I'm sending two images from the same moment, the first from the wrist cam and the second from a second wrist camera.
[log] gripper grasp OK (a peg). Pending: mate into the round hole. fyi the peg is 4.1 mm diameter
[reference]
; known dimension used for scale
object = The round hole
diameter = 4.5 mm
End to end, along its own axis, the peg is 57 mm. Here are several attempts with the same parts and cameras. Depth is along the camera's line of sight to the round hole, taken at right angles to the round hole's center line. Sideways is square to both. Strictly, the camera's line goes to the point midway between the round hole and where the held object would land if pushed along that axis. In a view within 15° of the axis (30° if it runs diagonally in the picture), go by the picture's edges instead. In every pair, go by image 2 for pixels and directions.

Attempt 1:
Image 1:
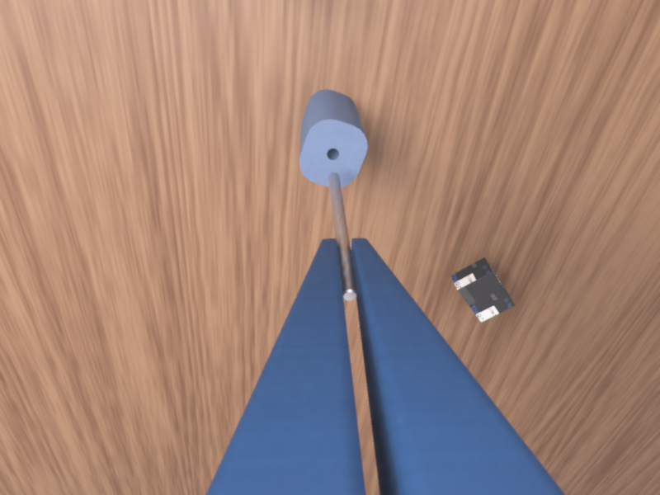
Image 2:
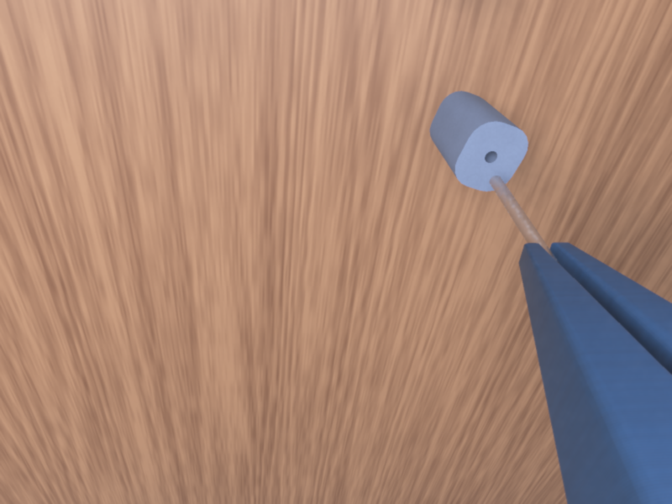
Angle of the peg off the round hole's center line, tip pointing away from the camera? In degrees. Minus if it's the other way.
-6

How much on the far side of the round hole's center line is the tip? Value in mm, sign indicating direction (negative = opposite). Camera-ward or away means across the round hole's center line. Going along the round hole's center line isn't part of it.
+3.8

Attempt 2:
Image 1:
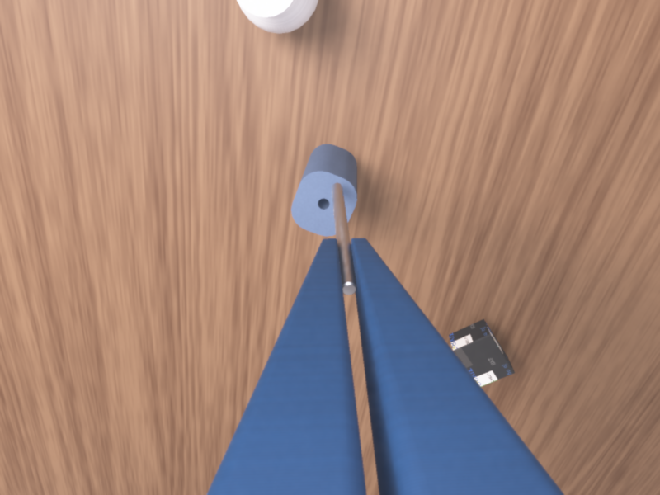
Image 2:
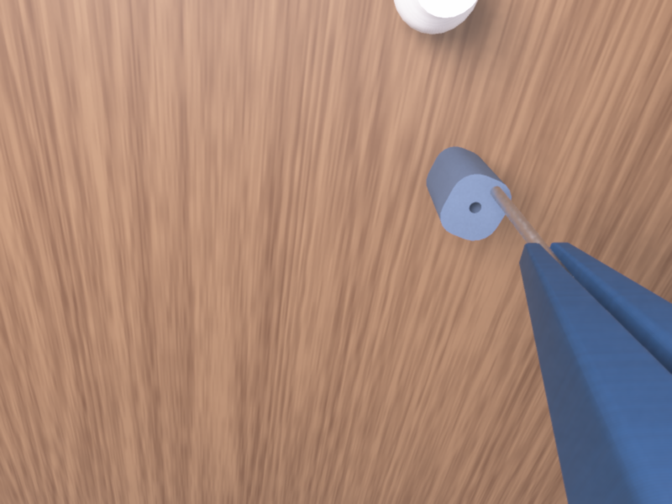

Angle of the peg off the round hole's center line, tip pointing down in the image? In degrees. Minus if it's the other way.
-7

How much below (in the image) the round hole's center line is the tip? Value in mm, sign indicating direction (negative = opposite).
-7.9

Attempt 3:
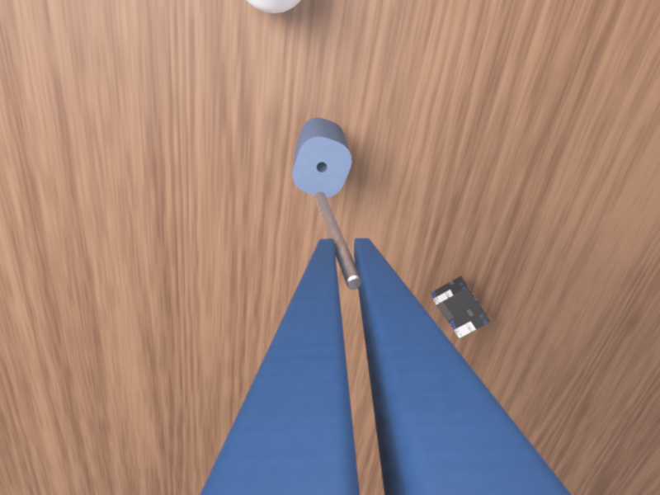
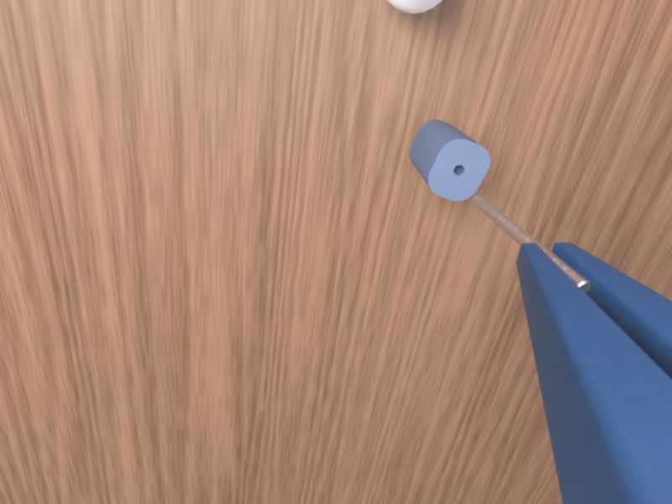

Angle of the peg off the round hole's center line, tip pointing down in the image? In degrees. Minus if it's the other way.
-2

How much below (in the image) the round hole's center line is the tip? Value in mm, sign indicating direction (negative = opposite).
+2.7

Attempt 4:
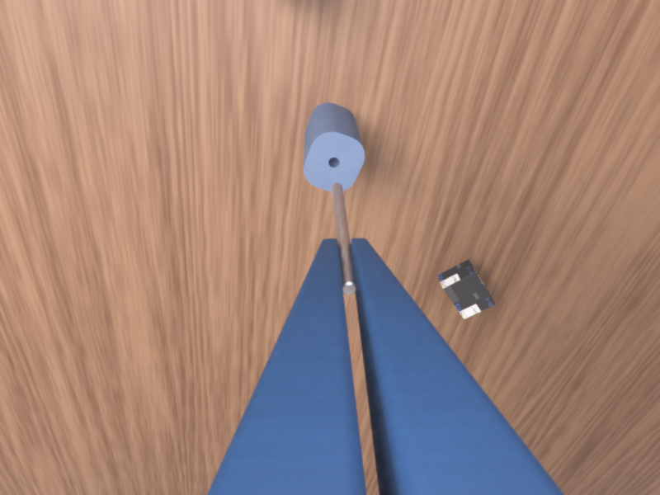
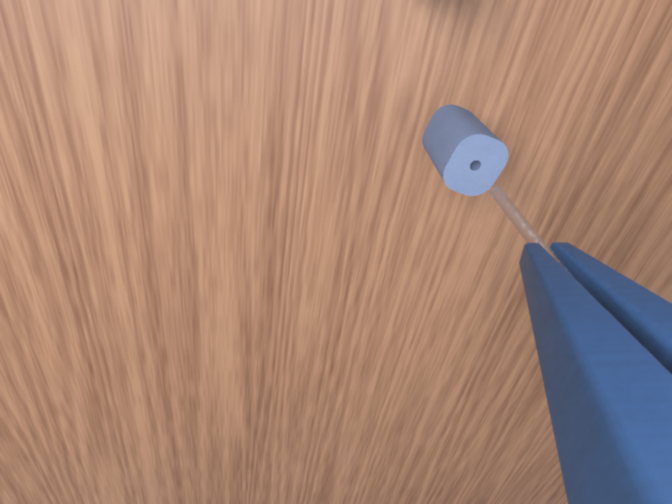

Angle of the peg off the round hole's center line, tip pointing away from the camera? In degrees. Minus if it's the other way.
0

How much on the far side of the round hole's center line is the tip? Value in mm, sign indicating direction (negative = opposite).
0.0

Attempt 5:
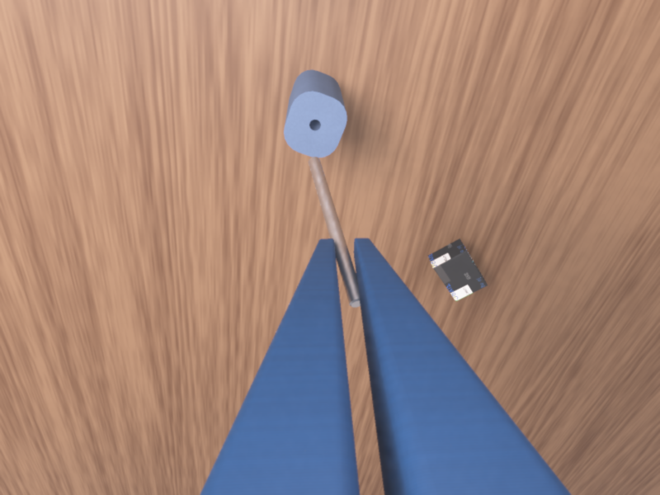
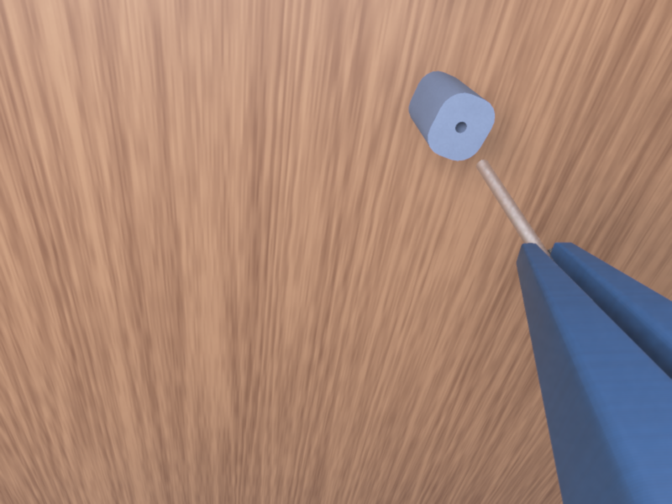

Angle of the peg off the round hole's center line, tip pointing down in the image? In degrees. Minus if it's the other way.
-19

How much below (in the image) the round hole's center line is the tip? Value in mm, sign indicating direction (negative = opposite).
+3.4

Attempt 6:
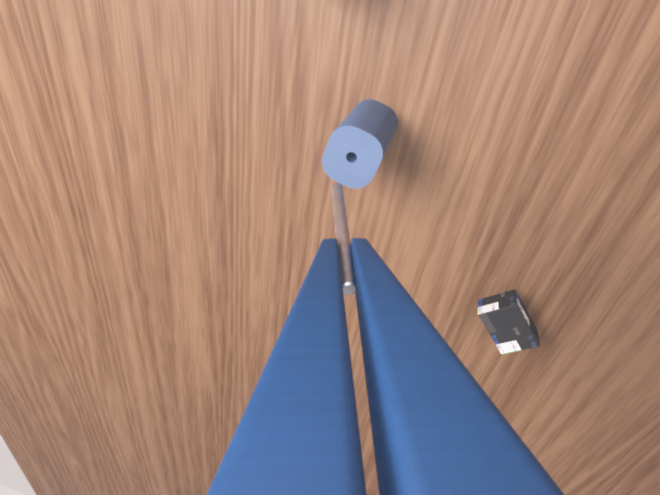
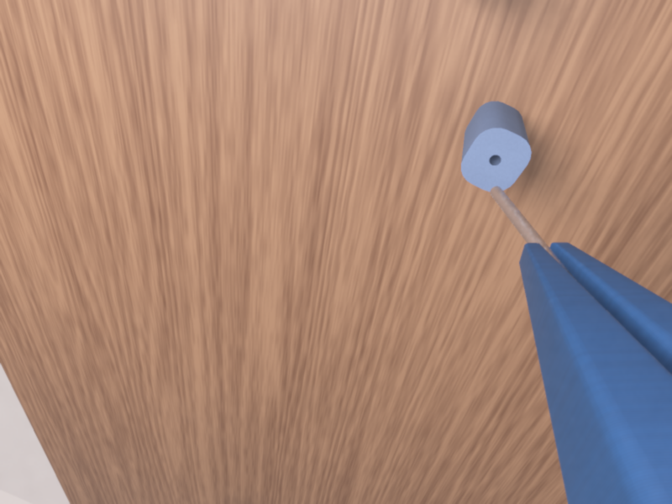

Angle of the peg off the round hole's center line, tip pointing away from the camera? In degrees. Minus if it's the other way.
-5

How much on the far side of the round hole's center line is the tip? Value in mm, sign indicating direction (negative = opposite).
+2.8
